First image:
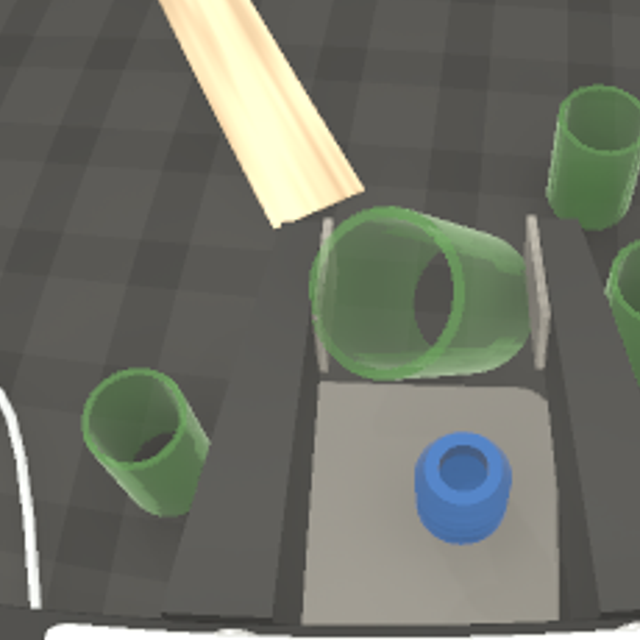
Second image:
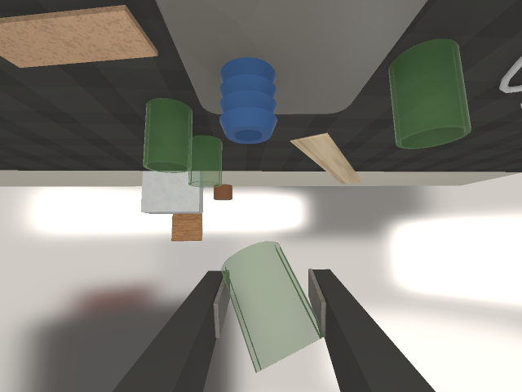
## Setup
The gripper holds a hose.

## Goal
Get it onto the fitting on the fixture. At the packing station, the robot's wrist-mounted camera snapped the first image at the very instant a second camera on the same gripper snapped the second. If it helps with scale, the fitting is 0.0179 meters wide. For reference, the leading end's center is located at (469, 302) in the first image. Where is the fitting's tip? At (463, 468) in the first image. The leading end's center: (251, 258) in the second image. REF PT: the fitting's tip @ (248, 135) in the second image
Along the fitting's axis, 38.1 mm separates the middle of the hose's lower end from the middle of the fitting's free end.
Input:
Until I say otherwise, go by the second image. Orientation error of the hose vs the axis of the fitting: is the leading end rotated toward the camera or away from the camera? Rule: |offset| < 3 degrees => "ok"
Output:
away

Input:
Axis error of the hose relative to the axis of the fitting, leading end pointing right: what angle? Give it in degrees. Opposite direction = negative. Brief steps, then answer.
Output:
Leading end at (251, 258)
20 mm back along its center line: (276, 318)
If it were straight, that would be at (251, 321)
The difference has a component of 23.4 px right
At about 3.24 px/mm, that's 23.4 / 3.24 = 7.2 mm
Its rear end leans asin(7.2 / 20) = 21° that way, so its leading end points left
So: -21

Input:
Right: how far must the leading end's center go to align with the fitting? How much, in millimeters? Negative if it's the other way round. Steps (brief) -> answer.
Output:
Leading end at (251, 258), fitting at (248, 135)
Gap along the axis ≈ 38.1 mm
Pushed straight on, it lands at (250, 149)
Its miss has a component of 1.4 px right
Scale that way ≈ 3.0 px/mm
Offset = 1.4 / 3.0 = 0.5 mm
So: -0.5

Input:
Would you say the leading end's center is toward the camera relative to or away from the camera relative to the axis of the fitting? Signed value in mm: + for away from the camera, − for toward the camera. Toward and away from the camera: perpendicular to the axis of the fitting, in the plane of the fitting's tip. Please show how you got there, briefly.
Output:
The second image: leading end at (251, 258), fitting at (248, 135)
The first image: leading end at (469, 302), fitting at (463, 468)
Let g be the gap along the axis, d the offset away from the second image's camera, and s the offset to the right in the second image
s ≈ 0.5 mm
In the second image it looks 40.0 mm out along the axis: 0.92 g + 0.38 d = 40.0
In the first image it looks 24.6 mm out along the axis: 0.34 g + 0.94 d - 0.02 s = 24.6
Solving: g = 38.4 mm, d = 12.3 mm
So: +12.3

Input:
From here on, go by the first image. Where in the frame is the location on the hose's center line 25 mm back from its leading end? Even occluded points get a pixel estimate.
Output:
(398, 294)

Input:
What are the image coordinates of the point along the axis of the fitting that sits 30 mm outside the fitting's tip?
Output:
(468, 400)

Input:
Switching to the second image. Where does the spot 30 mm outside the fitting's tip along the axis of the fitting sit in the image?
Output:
(249, 234)

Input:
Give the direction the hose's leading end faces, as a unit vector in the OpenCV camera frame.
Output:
[-0.39, -0.74, 0.54]

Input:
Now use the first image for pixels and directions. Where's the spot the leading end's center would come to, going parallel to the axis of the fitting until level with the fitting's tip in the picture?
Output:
(463, 404)

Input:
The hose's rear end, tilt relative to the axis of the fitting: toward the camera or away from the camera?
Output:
toward

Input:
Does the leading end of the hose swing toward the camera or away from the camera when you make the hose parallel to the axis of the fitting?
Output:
toward

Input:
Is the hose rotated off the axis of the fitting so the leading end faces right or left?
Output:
right

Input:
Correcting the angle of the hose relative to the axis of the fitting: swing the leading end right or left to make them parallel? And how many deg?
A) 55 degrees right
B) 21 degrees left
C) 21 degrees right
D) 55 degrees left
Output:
B
